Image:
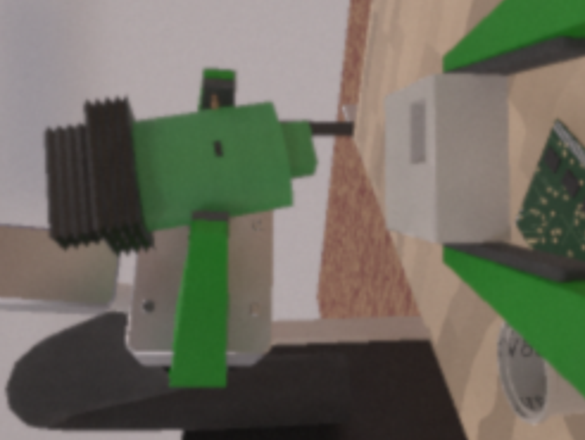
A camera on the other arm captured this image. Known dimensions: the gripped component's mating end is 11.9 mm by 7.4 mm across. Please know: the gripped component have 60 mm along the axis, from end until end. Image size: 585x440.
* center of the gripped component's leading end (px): (311, 147)
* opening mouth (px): (417, 131)
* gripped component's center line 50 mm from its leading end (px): (96, 181)
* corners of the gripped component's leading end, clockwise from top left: (307, 120), (318, 162), (314, 174), (304, 133)
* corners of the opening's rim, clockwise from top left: (409, 103), (425, 97), (426, 163), (410, 164)
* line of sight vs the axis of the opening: 69°
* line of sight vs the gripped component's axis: 79°
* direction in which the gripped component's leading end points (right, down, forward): [0.97, -0.16, 0.19]
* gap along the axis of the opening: 1.8 cm
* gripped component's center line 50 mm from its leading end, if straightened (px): (94, 147)
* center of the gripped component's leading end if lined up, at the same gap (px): (332, 131)
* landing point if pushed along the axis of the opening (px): (383, 147)

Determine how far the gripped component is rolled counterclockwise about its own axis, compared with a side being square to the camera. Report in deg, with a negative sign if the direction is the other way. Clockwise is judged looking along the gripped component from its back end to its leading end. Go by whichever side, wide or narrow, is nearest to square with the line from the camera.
24

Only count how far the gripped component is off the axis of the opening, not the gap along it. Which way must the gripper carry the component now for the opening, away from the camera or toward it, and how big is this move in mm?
Toward the camera, 23 mm.

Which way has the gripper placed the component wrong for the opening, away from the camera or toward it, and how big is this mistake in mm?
Away from the camera, 23 mm.

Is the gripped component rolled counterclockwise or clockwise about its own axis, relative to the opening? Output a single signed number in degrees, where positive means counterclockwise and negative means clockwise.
23

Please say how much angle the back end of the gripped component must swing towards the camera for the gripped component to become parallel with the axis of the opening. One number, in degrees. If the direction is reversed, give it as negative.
-1

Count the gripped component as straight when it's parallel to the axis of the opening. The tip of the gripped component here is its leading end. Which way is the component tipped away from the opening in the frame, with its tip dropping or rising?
rising

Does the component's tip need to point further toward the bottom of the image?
Yes
